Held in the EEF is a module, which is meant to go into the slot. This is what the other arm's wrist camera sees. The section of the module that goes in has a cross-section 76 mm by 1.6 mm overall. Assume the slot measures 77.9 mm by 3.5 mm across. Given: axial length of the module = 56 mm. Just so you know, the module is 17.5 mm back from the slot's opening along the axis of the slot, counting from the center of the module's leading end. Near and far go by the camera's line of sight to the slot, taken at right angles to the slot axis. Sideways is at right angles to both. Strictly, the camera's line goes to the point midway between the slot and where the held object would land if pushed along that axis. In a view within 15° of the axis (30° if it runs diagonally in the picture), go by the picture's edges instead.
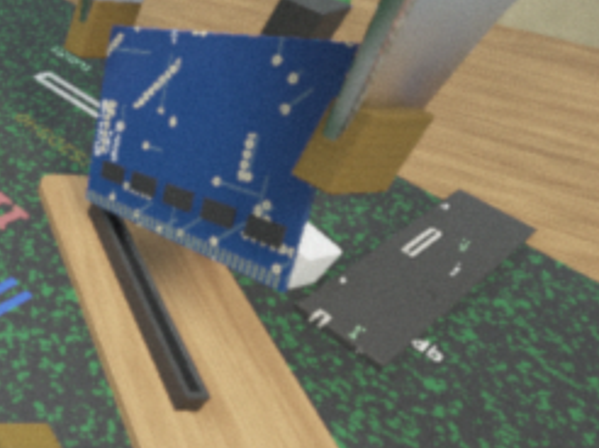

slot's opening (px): [144, 282]
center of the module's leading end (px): [167, 237]
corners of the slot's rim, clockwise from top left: [99, 200], [109, 200], [202, 392], [190, 391]
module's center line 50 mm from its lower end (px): [205, 56]
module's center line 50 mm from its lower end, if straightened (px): [263, 82]
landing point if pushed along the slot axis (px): [142, 278]

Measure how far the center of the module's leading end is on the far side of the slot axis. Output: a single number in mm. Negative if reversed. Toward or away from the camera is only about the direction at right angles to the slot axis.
1.3

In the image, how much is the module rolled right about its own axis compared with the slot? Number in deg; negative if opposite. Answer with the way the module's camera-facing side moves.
13

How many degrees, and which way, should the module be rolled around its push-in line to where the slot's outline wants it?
13° clockwise.

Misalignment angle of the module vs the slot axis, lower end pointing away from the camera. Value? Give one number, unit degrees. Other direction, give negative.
-15

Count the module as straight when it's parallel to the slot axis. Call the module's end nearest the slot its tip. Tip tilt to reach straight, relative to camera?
15° away from the camera.

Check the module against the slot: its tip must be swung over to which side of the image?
Left

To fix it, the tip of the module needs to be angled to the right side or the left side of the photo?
It needs to be angled to the left side.
